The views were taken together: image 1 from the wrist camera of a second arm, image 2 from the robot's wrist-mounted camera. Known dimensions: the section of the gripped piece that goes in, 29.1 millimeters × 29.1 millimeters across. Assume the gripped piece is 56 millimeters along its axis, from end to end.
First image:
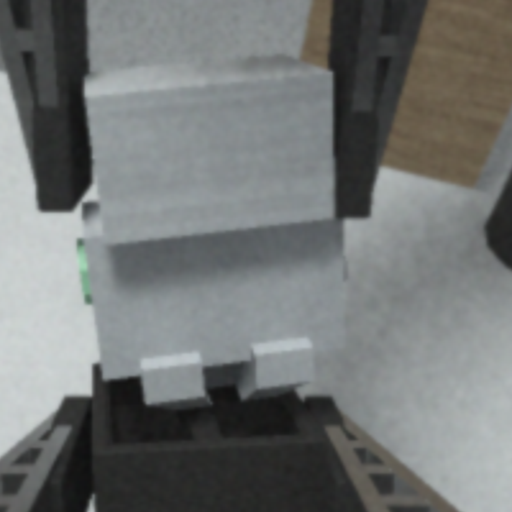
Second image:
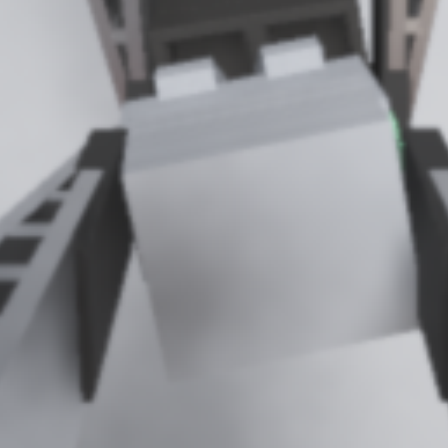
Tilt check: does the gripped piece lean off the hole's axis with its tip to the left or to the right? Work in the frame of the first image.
Right
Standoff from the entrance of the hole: 4 mm

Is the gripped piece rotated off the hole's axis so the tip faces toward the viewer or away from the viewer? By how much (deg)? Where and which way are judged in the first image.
Away, 6°

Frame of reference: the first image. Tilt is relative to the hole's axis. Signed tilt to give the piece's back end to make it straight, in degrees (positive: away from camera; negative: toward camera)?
+6°

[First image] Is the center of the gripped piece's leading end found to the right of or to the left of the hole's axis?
Right

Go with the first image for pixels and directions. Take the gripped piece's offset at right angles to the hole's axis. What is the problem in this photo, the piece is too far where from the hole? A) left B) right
B

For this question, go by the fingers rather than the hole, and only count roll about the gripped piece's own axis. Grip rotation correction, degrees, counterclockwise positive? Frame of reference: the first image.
-10°

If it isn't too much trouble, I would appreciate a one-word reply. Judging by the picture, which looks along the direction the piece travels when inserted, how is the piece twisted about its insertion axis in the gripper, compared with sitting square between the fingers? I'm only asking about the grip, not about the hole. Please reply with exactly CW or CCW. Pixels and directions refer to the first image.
CCW
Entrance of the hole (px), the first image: (196, 396)
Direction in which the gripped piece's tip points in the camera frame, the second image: [-0.07, -0.17, 0.98]

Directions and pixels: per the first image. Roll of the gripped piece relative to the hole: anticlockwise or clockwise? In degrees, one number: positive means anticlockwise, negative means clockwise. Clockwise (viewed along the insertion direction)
+1
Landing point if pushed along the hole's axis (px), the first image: (218, 397)

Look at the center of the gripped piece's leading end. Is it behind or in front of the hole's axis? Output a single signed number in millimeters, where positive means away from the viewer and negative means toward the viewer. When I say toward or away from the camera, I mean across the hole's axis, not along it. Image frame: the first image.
0
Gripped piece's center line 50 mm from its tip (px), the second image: (273, 233)
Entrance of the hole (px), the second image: (270, 113)
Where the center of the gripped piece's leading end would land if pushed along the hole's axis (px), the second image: (248, 111)
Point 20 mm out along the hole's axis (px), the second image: (271, 161)
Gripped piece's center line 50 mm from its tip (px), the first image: (198, 112)
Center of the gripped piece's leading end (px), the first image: (218, 379)
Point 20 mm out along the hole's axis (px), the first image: (197, 297)
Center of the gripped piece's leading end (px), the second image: (248, 119)
